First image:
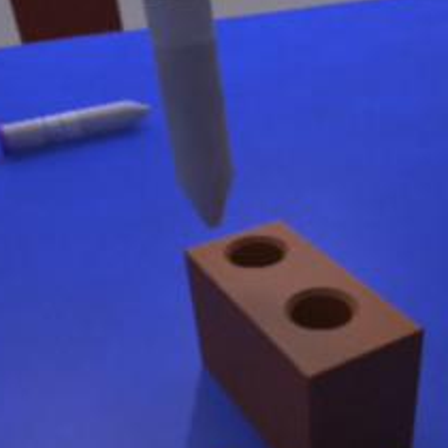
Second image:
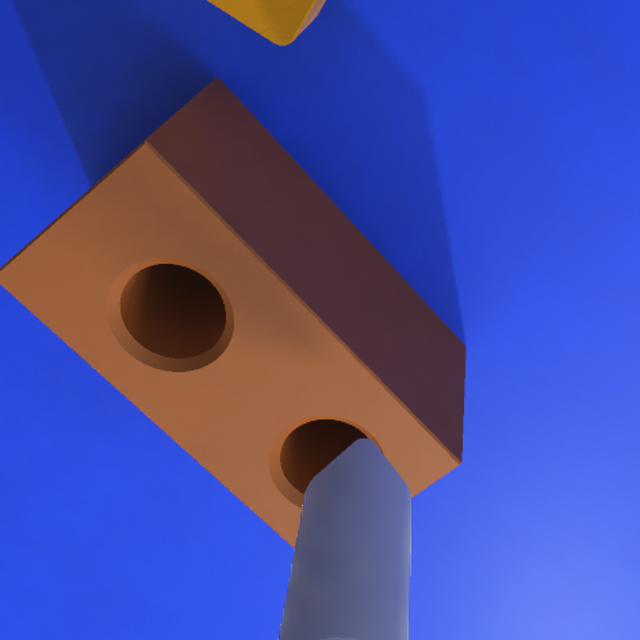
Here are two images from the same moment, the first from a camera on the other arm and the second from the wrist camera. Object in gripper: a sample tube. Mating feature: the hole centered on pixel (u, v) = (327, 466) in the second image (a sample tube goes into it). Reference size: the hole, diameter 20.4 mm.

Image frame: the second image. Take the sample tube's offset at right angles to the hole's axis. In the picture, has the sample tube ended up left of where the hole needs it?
No
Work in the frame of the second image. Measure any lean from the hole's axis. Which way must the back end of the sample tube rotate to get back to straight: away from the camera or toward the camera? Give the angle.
Toward the camera, 2°
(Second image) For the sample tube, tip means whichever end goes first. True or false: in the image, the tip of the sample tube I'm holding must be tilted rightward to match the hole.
True
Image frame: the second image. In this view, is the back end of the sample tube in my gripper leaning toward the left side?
No
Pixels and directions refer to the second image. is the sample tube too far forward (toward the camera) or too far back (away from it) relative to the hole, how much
too far forward, 17.9 mm
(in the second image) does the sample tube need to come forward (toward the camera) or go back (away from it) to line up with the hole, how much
back, 17.9 mm
